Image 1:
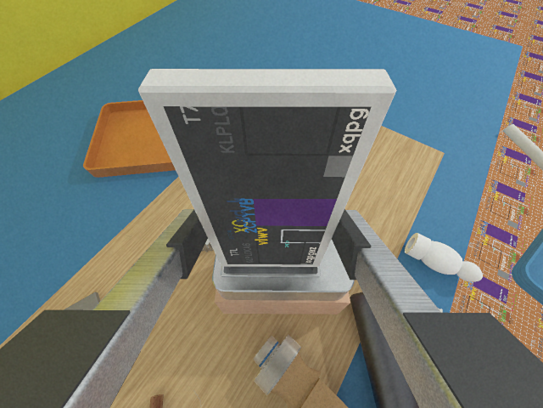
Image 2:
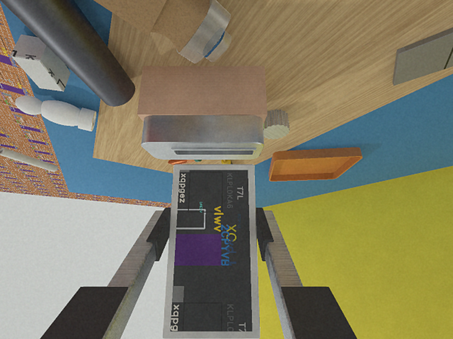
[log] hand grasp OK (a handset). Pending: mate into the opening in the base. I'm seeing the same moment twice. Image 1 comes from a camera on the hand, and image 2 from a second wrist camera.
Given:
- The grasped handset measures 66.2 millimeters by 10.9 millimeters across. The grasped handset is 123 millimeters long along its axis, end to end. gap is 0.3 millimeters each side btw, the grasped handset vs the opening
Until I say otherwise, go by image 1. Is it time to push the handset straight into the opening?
Yes. It's lined up and straight, so slide it straight in.

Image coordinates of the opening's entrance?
(270, 265)

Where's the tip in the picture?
(270, 259)

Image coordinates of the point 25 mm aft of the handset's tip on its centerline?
(269, 243)

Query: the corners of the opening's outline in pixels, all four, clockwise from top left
(225, 257), (316, 258), (318, 274), (223, 273)

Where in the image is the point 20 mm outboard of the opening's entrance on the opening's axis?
(270, 254)

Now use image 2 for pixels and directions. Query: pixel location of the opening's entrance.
(214, 152)

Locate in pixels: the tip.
(214, 165)

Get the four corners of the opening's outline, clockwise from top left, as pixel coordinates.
(173, 150), (254, 150), (252, 154), (176, 154)

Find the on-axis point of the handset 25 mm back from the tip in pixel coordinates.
(213, 195)

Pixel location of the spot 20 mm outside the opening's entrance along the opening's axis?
(213, 175)

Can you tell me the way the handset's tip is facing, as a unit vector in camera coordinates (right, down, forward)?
[0.00, -0.97, 0.24]

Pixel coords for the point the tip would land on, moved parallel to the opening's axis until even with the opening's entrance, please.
(214, 152)

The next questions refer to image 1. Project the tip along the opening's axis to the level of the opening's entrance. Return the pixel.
(270, 265)

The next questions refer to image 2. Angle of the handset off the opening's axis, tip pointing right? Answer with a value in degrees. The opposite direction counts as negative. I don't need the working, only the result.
0

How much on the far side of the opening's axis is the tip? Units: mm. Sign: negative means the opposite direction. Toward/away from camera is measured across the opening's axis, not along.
0.1
